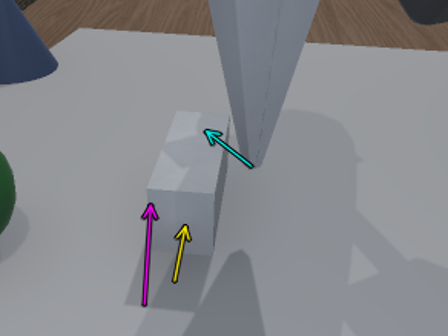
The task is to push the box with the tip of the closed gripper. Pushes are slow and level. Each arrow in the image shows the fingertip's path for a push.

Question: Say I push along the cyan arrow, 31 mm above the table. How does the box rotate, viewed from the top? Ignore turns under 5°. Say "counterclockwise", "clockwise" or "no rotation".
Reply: counterclockwise
